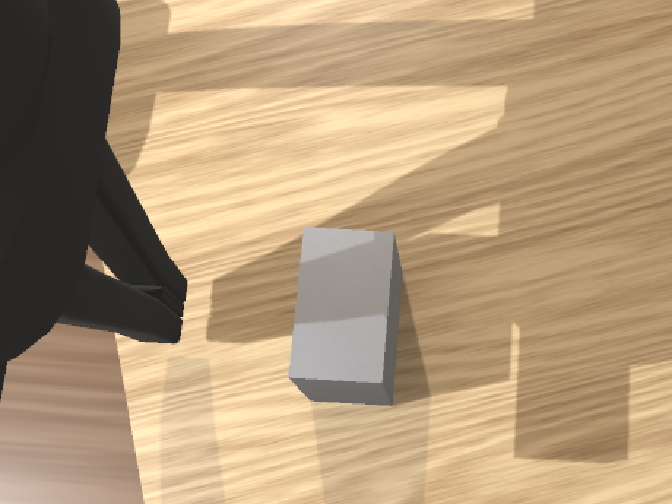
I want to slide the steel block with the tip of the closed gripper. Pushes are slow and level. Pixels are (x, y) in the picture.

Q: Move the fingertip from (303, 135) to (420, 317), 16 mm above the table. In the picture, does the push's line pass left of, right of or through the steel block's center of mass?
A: Right of it

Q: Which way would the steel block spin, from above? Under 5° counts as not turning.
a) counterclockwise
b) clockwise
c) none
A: b
